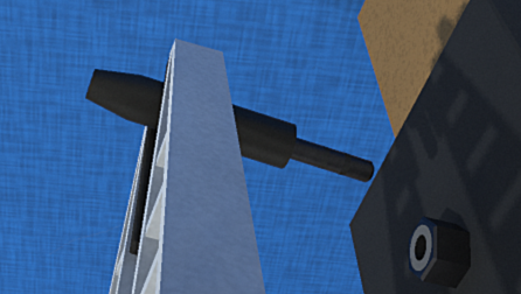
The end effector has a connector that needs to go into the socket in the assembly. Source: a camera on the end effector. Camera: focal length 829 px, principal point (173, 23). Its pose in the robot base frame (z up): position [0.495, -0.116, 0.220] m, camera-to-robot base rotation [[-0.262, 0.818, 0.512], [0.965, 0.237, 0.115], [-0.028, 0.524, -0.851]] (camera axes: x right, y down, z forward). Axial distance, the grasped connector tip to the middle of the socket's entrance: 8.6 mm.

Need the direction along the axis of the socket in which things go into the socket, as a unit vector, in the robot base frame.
[0.00, 1.00, 0.00]

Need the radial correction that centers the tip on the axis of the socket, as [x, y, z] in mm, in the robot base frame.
[5.2, 0.0, 8.6]

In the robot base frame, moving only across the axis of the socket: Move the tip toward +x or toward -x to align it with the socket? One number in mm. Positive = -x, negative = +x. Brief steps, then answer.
Move toward the bottom of the picture ≈ 9.5 mm, along [0.76, 0.00, 0.65]
Move away from the viewer ≈ -3.2 mm, along [0.65, 0.00, -0.76]
x: 9.5 × 0.76 + -3.2 × 0.65 = 5.1 mm
Answer: -5.1

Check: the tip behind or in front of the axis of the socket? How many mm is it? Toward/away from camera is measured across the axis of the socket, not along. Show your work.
Tip at (370, 172), socket at (420, 247)
Gap along the axis ≈ 8.6 mm
Pushed straight in, it lands at (422, 184)
Its miss has a component of 9.4 px away from the viewer
Scale that way ≈ 2.92 px/mm
Offset = 9.4 / 2.92 = 3.2 mm
Answer: 3.2 mm behind

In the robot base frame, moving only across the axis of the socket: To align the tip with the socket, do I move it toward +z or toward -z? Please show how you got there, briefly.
Move toward the bottom of the picture ≈ 9.5 mm, along [0.76, 0.00, 0.65]
Move away from the viewer ≈ -3.2 mm, along [0.65, 0.00, -0.76]
z: 9.5 × 0.65 + -3.2 × -0.76 = 8.6 mm
Answer: +z

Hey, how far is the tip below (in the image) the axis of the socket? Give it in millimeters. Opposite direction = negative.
-9.5

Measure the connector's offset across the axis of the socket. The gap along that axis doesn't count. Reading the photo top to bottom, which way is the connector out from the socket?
Toward the top

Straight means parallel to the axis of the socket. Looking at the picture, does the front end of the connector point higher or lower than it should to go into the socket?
lower
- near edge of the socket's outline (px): (426, 249)
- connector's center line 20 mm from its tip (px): (251, 134)
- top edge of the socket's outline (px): (422, 234)
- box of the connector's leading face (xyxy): [367, 165, 374, 180]
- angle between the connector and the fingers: 91 degrees
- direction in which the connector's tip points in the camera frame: [0.94, 0.31, 0.10]
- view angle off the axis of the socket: 64 degrees
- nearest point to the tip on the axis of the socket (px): (367, 235)
